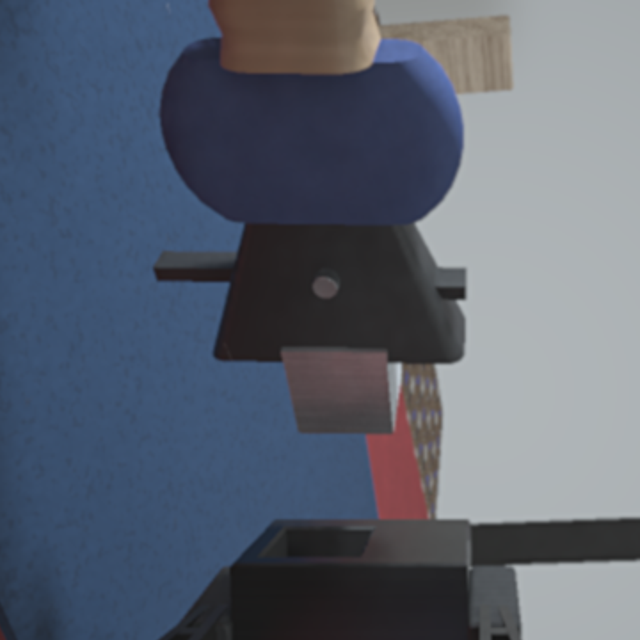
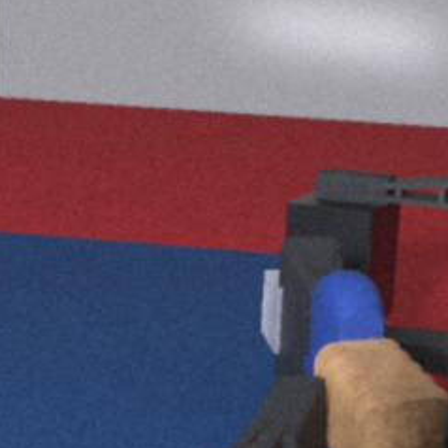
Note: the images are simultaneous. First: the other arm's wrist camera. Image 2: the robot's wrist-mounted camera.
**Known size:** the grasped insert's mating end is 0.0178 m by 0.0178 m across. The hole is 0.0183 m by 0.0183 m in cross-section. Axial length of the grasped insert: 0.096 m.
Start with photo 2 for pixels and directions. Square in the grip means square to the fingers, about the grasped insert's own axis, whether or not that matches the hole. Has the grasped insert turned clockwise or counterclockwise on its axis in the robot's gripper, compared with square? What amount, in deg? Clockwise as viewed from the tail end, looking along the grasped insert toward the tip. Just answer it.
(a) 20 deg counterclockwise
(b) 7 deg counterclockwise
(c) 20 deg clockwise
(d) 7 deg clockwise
d

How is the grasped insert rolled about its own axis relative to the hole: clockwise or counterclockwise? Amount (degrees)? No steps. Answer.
0 deg

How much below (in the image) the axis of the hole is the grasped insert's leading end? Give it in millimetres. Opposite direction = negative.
-6.9

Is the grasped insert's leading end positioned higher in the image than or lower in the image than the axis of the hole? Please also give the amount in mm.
higher, 6.9 mm

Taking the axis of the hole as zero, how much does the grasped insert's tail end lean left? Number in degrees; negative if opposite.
-35

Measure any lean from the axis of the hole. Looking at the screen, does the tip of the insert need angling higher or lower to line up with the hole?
Lower
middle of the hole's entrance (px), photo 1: (320, 540)
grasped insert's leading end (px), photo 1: (352, 403)
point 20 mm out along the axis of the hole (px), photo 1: (317, 442)
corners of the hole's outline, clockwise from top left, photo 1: (286, 527), (372, 527), (358, 556), (260, 556)
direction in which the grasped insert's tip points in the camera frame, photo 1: [-0.01, 0.75, 0.66]
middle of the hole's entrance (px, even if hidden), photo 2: (326, 296)
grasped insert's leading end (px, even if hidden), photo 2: (293, 298)
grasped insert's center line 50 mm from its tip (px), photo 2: (338, 358)
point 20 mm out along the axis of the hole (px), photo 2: (302, 314)
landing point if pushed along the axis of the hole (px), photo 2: (327, 276)
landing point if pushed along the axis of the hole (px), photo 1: (355, 540)
